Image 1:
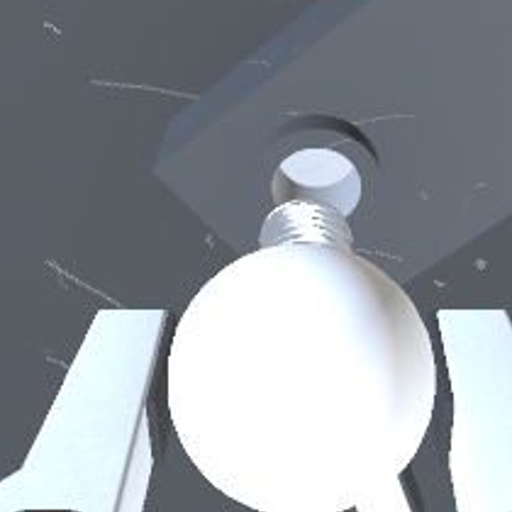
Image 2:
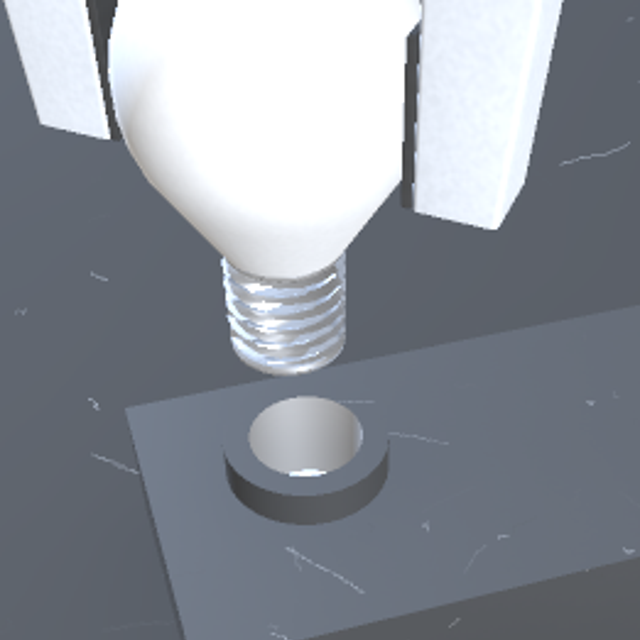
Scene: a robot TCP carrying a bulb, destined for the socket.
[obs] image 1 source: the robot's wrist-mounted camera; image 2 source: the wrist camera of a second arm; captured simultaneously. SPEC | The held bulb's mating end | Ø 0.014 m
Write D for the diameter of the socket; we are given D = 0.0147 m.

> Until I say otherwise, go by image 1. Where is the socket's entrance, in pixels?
(316, 188)
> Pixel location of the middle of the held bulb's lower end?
(305, 236)
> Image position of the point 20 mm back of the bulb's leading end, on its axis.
(303, 315)
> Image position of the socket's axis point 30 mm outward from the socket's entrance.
(316, 293)
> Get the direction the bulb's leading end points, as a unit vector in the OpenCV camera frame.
[0.00, -0.47, 0.88]
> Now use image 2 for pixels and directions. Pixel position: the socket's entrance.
(305, 435)
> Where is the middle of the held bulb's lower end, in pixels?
(288, 341)
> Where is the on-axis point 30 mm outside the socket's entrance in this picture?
(295, 235)
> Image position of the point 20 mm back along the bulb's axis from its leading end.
(279, 190)
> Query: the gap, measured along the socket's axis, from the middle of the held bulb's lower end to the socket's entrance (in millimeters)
15 mm
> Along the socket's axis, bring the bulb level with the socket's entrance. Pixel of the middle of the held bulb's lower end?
(294, 432)
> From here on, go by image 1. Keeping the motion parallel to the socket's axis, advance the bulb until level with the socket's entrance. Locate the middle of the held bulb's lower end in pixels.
(306, 188)
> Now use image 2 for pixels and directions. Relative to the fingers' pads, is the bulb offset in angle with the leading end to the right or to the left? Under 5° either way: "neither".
neither
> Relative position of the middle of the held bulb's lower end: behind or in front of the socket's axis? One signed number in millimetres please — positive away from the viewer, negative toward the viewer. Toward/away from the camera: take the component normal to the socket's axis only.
1
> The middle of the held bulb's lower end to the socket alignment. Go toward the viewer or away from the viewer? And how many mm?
toward, 1 mm
